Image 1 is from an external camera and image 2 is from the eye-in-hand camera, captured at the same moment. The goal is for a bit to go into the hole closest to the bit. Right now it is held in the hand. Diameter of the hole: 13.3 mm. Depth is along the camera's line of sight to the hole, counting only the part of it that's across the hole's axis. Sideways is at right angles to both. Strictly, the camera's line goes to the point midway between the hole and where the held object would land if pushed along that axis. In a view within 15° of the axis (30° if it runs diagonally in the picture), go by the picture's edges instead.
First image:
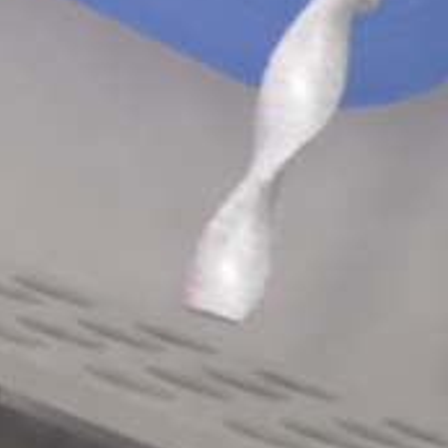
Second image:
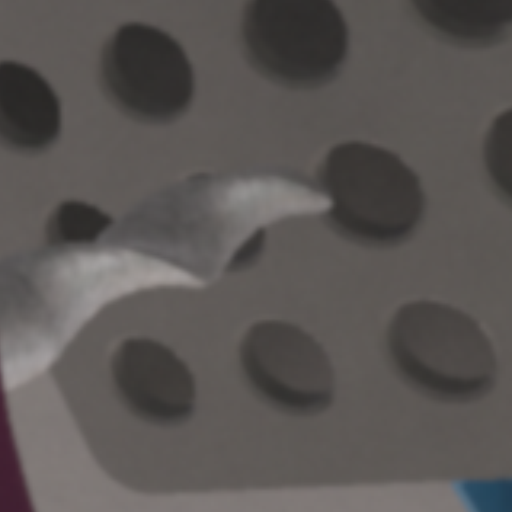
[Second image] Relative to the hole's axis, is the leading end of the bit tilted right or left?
right
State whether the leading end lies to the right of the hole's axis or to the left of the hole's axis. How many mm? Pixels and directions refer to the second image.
left, 7.0 mm
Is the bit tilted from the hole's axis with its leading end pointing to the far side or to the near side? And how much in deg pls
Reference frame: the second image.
far side, 5°
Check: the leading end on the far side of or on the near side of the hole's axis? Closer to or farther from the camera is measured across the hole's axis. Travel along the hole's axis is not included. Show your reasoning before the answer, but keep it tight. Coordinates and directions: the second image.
The second image: leading end at (287, 188), hole at (364, 194)
The first image: leading end at (212, 315), hole at (193, 384)
Let g be the gap along the axis, d the offset away from the second image's camera, and s the offset to the right in the second image
s ≈ -7.0 mm
In the second image it looks 5.0 mm out along the axis: 0.6 g + 0.8 d + 0.02 s = 5.0
In the first image it looks 10.4 mm out along the axis: 0.99 g - 0.02 d - 0.12 s = 10.4
Solving: g = 9.6 mm, d = -0.8 mm
Answer: near side
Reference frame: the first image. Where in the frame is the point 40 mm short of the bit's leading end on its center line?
(311, 62)
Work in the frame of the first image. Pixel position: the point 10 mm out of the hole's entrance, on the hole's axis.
(214, 319)
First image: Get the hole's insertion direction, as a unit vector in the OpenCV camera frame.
[-0.32, 0.94, 0.13]
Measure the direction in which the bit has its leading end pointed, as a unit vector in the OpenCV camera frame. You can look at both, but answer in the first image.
[-0.36, 0.93, -0.09]
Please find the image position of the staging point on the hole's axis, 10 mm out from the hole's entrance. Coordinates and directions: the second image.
(331, 233)
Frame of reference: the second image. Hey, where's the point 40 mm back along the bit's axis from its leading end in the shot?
(79, 287)
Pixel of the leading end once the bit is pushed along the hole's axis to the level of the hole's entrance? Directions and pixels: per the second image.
(321, 151)
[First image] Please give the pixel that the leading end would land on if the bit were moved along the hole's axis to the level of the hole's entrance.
(191, 377)
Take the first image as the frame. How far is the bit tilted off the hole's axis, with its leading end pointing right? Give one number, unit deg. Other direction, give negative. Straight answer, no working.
-3
